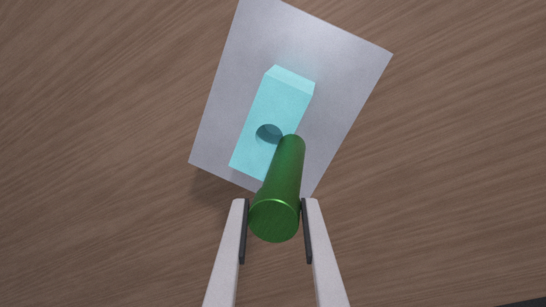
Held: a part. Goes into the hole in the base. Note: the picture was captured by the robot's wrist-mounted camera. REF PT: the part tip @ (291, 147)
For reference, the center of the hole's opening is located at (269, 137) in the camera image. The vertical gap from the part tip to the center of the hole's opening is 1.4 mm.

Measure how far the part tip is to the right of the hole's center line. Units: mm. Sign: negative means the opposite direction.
19.1
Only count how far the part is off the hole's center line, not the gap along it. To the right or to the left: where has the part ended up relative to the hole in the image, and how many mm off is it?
To the right, 19.1 mm
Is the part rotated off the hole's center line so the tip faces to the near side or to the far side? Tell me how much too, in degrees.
Far side, 2°
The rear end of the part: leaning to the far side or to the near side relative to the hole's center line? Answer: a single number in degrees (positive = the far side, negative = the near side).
-2
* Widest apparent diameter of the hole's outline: 28 px
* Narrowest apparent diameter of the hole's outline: 26 px
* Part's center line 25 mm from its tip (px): (288, 160)
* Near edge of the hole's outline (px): (273, 124)
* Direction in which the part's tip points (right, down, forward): [0.15, -0.38, 0.91]
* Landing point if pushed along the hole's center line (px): (291, 146)
